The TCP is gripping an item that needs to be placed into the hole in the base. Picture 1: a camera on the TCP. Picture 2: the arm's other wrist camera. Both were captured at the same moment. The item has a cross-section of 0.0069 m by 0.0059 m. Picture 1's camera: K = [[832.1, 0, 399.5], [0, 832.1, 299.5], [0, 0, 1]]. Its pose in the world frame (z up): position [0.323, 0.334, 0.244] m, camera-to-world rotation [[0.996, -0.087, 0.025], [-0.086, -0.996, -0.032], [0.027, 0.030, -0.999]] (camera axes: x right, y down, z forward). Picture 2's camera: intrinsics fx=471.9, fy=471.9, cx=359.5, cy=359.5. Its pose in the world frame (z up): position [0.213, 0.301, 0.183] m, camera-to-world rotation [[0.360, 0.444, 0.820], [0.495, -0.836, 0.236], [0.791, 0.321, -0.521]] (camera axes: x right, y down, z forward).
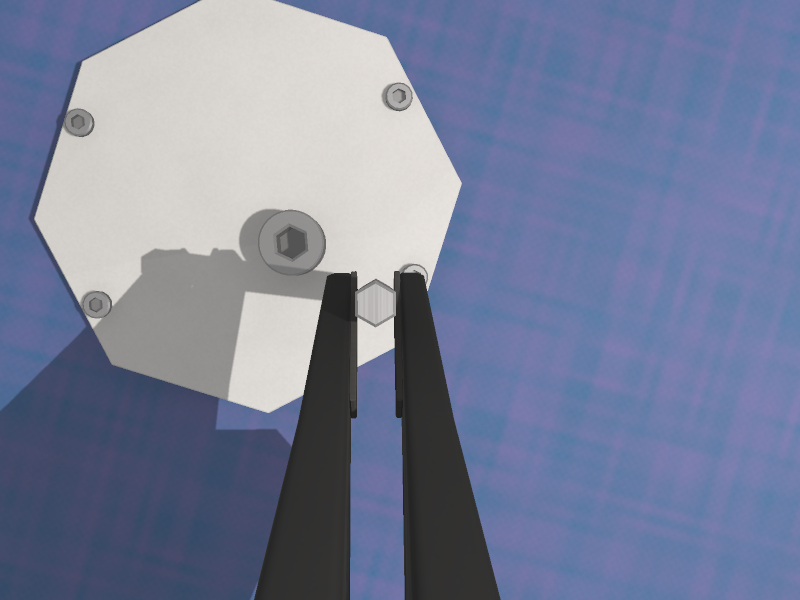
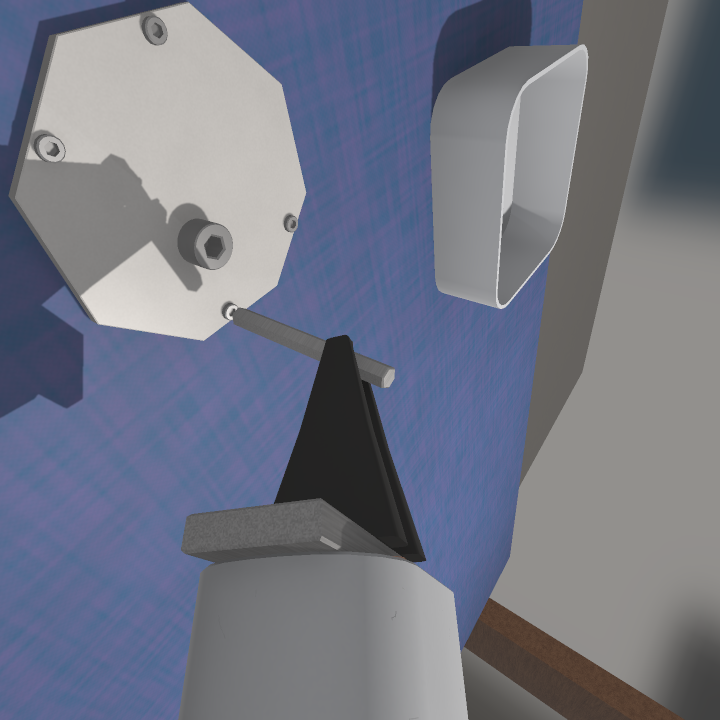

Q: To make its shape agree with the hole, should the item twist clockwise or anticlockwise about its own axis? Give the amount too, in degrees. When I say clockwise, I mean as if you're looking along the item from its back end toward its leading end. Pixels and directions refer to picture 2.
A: 5° anticlockwise

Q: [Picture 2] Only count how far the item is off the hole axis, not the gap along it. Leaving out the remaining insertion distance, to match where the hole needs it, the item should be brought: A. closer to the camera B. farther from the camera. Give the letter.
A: A

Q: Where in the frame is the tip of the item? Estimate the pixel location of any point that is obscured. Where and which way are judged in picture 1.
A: (376, 294)

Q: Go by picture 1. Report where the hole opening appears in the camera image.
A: (290, 242)

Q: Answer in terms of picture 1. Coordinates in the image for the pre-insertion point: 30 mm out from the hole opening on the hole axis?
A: (274, 236)

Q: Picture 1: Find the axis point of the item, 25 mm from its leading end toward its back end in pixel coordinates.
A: (375, 297)

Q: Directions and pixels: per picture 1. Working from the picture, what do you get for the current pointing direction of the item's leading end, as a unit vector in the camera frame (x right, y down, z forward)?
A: [-0.03, -0.03, 1.00]

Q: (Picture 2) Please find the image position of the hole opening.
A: (215, 247)

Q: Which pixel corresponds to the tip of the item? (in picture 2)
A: (239, 316)

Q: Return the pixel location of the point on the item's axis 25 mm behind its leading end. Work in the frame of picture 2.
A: (292, 338)

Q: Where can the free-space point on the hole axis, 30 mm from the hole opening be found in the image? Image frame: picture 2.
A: (280, 267)

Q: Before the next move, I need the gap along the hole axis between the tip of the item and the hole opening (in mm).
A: 7.0

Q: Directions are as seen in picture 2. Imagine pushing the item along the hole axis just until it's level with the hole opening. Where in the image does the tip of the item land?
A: (225, 310)

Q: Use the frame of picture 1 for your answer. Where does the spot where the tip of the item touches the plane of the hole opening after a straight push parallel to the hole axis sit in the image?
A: (376, 293)
